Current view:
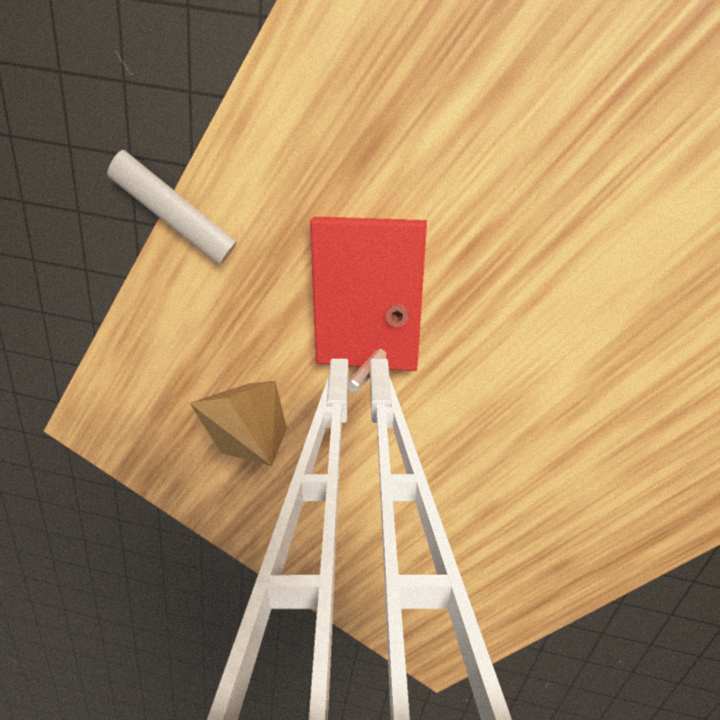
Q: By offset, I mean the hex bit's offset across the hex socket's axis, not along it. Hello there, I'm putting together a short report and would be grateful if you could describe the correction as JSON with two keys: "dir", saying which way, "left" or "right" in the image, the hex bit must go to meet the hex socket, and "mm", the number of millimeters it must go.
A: {"dir": "right", "mm": 2.3}
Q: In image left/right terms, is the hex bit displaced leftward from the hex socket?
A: Yes
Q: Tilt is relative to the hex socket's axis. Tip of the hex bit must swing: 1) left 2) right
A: 1
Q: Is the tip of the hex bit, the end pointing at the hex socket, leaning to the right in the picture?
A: Yes
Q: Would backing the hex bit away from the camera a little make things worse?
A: Yes
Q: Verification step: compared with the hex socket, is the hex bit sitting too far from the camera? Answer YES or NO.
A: YES
